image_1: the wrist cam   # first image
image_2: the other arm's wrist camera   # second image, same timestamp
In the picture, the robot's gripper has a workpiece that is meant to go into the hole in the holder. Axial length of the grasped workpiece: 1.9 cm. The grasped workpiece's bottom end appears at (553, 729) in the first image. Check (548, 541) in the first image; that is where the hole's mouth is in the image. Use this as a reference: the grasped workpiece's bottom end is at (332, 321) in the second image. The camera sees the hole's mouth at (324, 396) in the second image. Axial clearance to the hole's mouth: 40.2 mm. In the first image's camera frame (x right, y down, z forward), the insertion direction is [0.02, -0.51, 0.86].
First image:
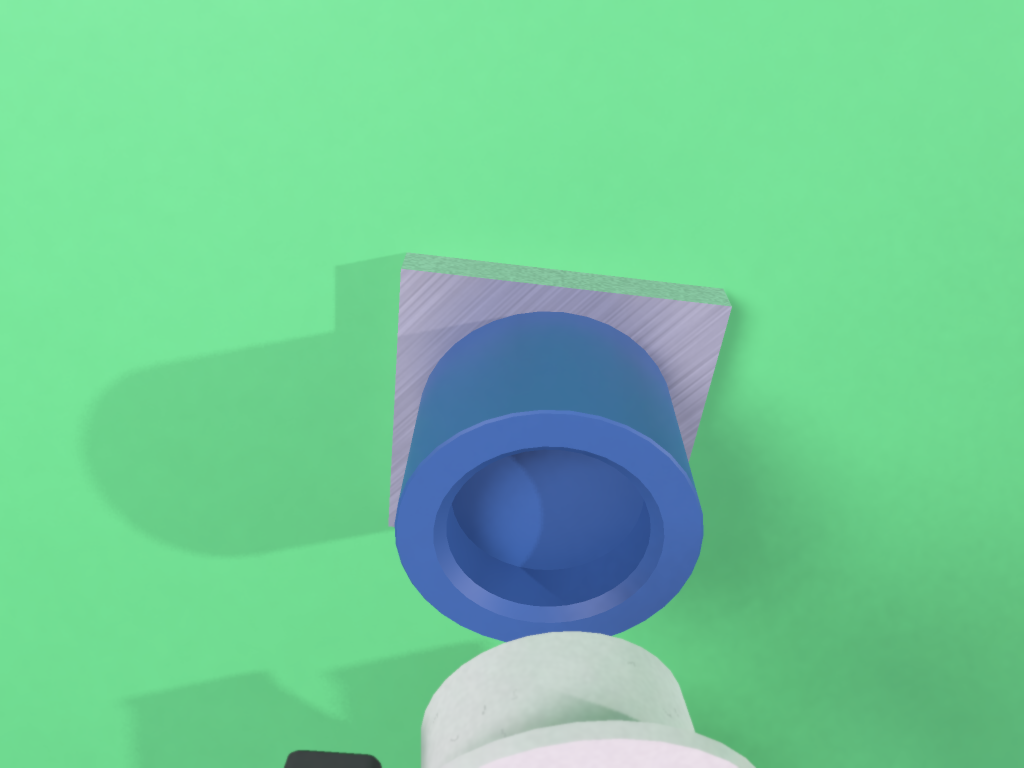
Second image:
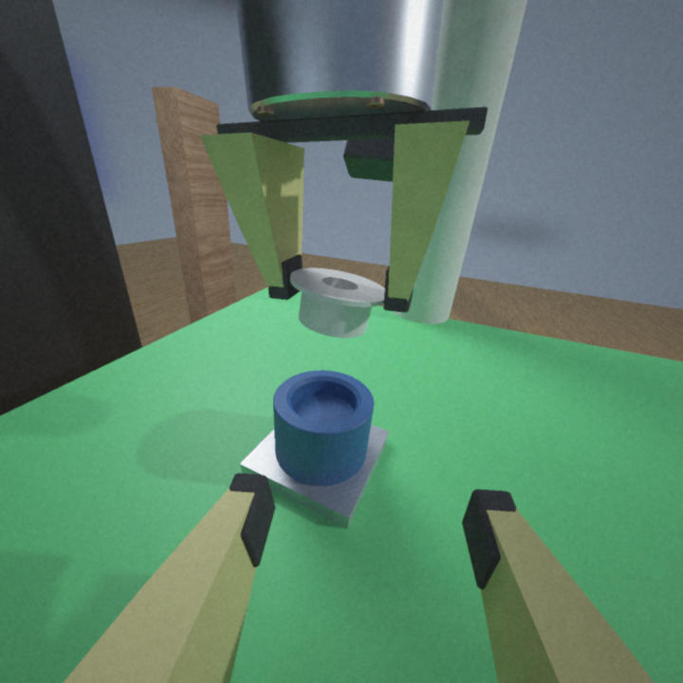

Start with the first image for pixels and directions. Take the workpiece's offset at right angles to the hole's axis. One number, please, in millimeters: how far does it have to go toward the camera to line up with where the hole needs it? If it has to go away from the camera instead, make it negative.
-5.5 mm
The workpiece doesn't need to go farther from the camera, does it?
Yes, it does.
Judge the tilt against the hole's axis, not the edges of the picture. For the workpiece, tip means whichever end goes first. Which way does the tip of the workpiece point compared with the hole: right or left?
Left
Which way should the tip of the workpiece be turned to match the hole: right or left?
Right
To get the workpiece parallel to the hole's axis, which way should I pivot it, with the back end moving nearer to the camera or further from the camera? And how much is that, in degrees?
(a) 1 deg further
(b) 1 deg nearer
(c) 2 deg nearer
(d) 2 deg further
d
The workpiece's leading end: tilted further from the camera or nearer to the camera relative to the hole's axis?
further
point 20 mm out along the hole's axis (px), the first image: (550, 633)
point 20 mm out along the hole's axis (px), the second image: (326, 363)
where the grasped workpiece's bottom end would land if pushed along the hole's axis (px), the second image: (327, 391)
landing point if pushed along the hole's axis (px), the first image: (548, 515)
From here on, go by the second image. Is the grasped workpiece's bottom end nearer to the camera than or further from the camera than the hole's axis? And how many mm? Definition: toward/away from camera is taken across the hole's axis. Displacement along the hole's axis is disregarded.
further, 5.2 mm
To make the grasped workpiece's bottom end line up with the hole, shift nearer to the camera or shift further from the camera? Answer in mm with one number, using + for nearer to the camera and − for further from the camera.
5.2
